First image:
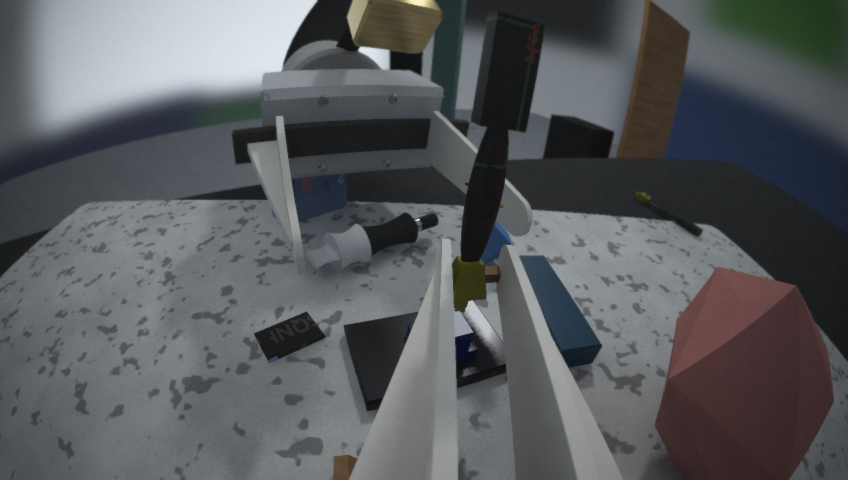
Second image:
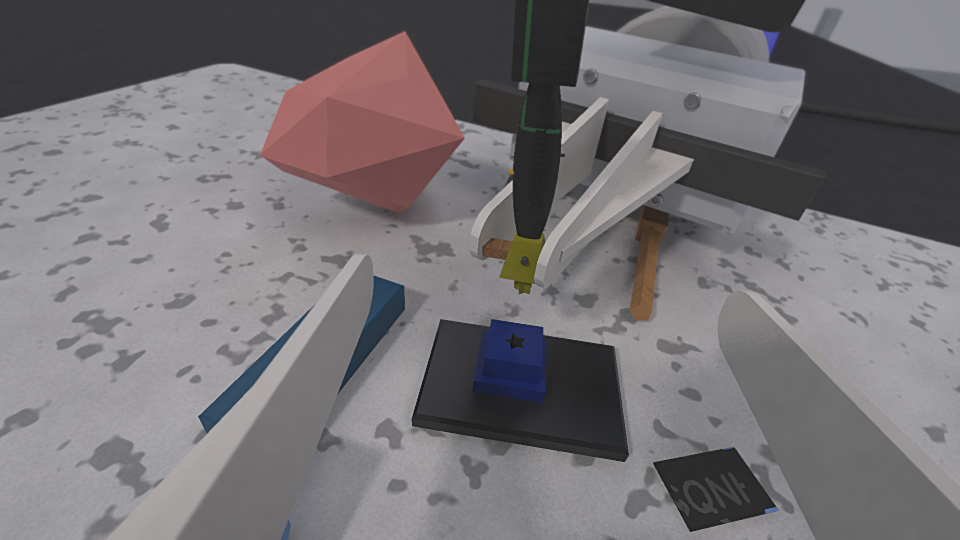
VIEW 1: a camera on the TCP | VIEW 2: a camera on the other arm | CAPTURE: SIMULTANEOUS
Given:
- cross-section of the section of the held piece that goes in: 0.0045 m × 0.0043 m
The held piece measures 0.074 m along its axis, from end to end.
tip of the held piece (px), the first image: (459, 308)
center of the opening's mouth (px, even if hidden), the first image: (444, 322)
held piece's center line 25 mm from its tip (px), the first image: (477, 228)
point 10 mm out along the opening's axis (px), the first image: (448, 298)
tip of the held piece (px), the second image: (523, 289)
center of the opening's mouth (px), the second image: (515, 341)
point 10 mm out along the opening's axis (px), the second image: (521, 313)
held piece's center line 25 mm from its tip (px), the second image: (532, 201)
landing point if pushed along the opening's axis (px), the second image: (516, 323)
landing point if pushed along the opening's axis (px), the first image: (453, 336)
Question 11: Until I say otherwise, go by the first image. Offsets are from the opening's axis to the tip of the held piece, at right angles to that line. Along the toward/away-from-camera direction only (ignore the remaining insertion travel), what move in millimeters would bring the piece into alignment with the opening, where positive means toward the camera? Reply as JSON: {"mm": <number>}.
{"mm": -5.5}
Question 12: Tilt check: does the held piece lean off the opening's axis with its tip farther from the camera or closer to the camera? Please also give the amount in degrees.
3° closer
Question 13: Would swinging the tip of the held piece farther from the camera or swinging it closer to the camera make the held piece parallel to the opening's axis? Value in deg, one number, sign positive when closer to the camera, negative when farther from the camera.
-3
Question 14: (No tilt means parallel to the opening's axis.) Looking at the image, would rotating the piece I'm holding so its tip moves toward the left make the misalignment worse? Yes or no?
Yes
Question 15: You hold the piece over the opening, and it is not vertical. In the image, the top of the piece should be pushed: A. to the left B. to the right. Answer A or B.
A
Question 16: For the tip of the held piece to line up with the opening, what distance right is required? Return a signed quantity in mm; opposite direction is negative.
-3.5
